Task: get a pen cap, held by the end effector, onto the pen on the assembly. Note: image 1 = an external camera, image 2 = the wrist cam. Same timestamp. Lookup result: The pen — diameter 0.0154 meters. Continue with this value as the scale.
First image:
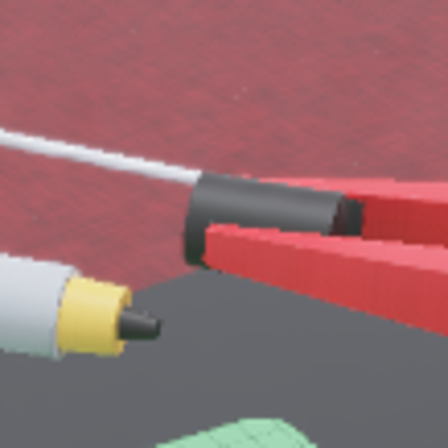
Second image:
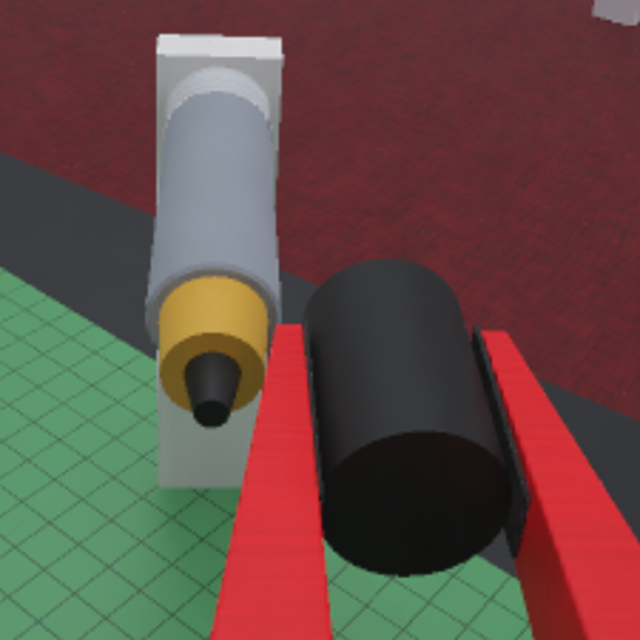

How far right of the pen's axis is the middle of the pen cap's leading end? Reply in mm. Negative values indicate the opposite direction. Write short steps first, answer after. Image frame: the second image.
Leading end at (381,324), pen at (211,414)
Gap along the axis ≈ 1.5 mm
Pushed straight on, it lands at (380,317)
Its miss has a component of 175.0 px right
Scale that way ≈ 8.07 px/mm
Offset = 175.0 / 8.07 = 21.7 mm
Answer: 21.7
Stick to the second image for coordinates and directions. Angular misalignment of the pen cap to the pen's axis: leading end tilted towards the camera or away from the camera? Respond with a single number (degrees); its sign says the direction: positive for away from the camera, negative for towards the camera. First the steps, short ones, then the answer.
Leading end at (381,324)
20 mm back along its center line: (402,437)
If it were straight, that would be at (402,437)
The difference has a component of 0.0 px away from the camera
At about 7.19 px/mm, that's 0.0 / 7.19 = 0.0 mm
Its rear end leans asin(0.0 / 20) = 0° that way
Answer: 0
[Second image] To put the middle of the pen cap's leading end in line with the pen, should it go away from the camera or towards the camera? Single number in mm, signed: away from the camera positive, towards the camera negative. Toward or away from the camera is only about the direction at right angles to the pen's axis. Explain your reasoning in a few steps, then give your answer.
The second image: leading end at (381,324), pen at (211,414)
The first image: leading end at (195,218), pen at (158,328)
Let g be the gap along the axis, d the offset away from the second image's camera, and s the offset to the right in the second image
s ≈ 21.7 mm
In the second image it looks -10.6 mm out along the axis: 0.65 g + 0.76 d - 0.08 s = -10.6
In the first image it looks 3.6 mm out along the axis: 0.97 g + 0.14 d + 0.18 s = 3.6
Solving: g = 1.6 mm, d = -13.0 mm
Answer: 13.0
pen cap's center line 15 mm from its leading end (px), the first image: (265,229)
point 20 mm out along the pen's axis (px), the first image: (252,344)
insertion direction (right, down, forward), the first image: [-0.93, -0.21, 0.31]
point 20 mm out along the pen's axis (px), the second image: (208,533)
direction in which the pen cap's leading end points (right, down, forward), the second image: [-0.07, -0.48, 0.88]
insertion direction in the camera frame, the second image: [-0.07, -0.48, 0.88]
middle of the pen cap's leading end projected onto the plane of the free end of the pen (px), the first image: (188,217)
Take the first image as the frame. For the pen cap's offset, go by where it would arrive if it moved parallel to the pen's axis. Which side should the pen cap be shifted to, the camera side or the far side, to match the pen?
The camera side, 10.1 mm.
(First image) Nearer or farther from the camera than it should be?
farther
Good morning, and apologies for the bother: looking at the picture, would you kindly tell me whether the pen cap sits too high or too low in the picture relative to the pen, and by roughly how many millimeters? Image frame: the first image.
Too high, by 23.1 mm
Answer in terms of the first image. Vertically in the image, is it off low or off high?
High
